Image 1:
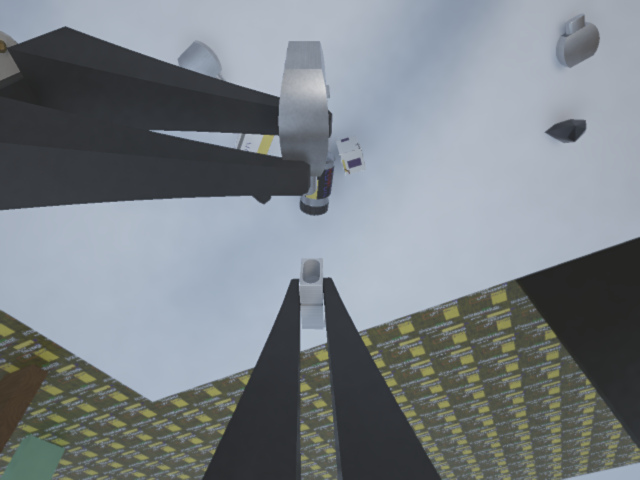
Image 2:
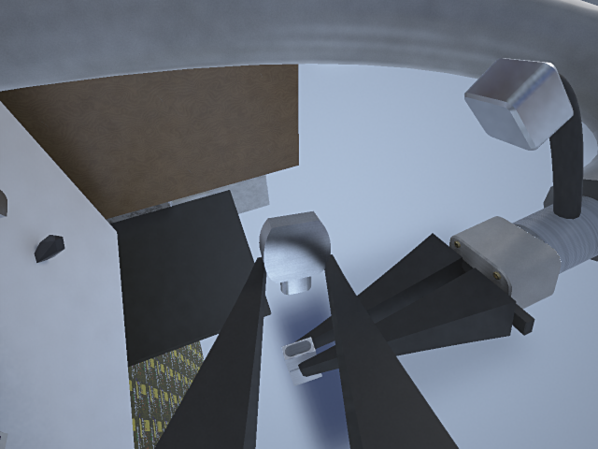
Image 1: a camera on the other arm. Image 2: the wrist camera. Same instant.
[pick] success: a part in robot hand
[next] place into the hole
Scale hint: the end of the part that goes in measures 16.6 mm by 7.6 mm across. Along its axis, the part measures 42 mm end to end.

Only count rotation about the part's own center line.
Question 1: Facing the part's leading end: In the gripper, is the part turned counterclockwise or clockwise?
Clockwise
